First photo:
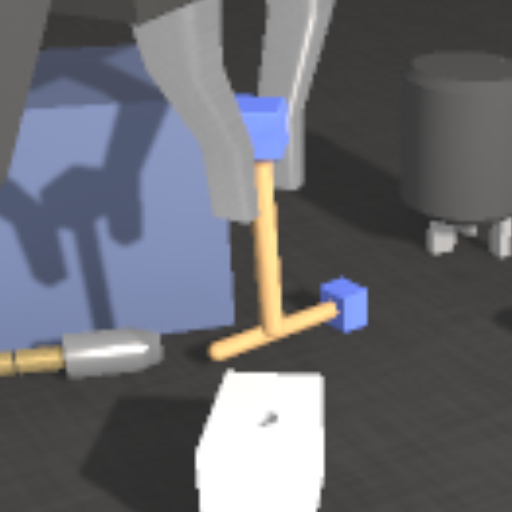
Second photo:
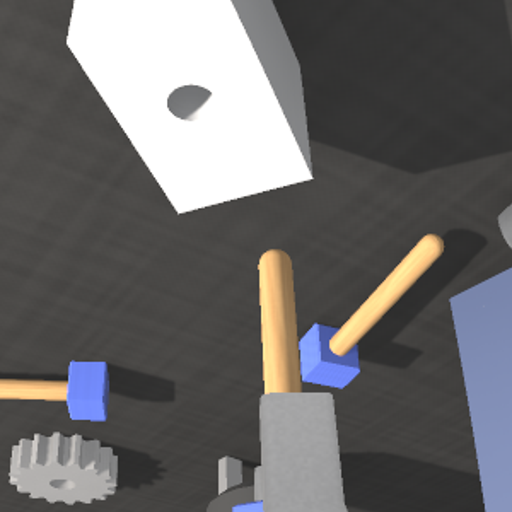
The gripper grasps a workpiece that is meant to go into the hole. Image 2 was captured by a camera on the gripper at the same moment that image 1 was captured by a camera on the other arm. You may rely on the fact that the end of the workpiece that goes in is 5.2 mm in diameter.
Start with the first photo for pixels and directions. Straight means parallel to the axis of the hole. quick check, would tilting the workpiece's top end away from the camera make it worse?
no

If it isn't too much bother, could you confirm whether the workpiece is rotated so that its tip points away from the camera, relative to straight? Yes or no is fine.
Yes

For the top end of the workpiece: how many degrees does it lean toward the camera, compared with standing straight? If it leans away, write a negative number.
+3°

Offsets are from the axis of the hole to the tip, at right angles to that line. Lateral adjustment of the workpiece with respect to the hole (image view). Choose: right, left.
Left

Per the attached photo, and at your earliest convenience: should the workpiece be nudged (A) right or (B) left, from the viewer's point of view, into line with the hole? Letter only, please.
B

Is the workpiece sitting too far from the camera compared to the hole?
Yes

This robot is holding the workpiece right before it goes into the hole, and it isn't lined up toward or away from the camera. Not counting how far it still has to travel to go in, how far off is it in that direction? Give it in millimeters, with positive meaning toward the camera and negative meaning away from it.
-30.3 mm
